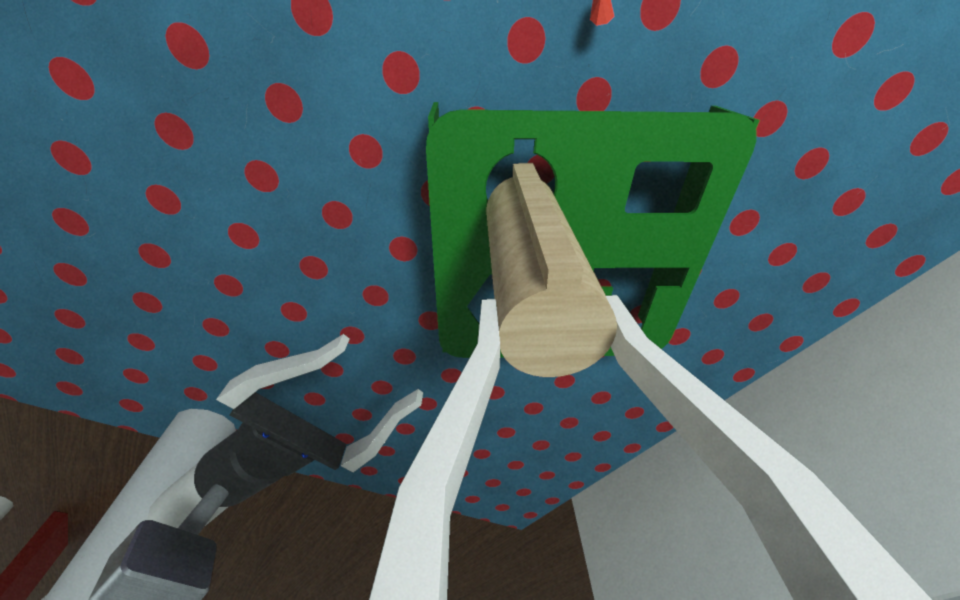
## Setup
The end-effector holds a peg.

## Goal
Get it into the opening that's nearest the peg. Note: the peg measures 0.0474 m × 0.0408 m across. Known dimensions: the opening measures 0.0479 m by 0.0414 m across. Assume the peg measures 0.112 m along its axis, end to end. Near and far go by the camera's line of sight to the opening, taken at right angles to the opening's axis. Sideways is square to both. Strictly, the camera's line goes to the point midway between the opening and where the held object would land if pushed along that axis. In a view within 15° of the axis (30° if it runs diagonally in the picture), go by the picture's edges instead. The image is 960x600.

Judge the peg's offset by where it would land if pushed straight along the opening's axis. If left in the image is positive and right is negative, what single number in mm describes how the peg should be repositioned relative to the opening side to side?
-4 mm

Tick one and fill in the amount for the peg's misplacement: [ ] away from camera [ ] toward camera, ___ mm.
Away from camera, 10 mm

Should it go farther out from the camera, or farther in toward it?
Farther in toward the camera, 10 mm.

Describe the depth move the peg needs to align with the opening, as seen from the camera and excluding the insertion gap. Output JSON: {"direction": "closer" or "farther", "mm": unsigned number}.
{"direction": "closer", "mm": 10}

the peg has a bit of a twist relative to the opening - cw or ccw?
ccw

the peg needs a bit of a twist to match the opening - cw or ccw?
cw
